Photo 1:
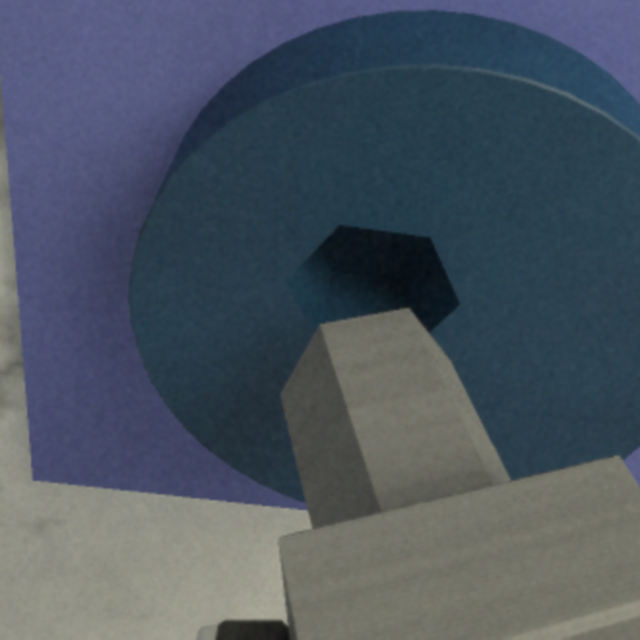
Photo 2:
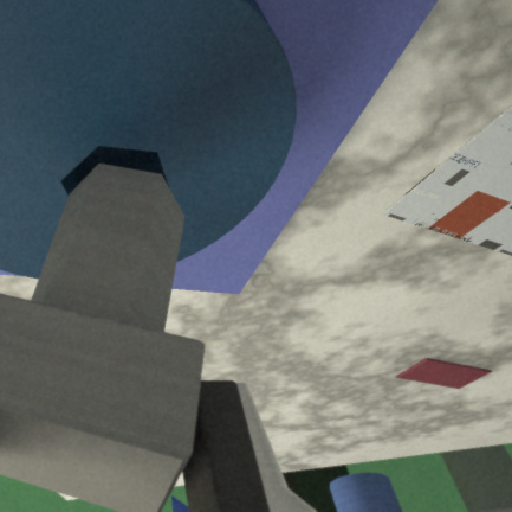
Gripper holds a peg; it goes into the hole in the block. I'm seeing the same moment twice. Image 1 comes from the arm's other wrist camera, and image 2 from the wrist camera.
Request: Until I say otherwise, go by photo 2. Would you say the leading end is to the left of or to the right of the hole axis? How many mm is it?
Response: right, 1.8 mm
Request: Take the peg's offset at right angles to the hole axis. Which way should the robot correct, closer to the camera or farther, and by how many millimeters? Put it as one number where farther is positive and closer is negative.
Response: +6.5 mm
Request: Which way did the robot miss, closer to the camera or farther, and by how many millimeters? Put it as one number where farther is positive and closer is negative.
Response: -6.5 mm
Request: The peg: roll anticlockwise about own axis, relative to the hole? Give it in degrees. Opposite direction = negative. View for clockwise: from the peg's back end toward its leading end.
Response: 9.4
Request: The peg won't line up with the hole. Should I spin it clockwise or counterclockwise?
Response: Spin it 9.4° clockwise.
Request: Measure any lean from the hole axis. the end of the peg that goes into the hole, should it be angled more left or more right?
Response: left
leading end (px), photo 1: (367, 376)
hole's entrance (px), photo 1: (373, 293)
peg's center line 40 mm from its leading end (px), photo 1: (441, 576)
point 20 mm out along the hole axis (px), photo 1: (368, 372)
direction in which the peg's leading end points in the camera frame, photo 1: [-0.29, -0.46, 0.84]
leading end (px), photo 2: (125, 205)
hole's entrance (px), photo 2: (116, 186)
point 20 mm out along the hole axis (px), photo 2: (123, 241)
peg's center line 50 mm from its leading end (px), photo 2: (75, 390)
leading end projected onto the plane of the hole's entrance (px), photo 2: (120, 168)
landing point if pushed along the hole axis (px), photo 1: (370, 322)
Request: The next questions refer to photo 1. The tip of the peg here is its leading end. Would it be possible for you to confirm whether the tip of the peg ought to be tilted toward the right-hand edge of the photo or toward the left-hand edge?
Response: It ought to be tilted toward the right-hand edge.
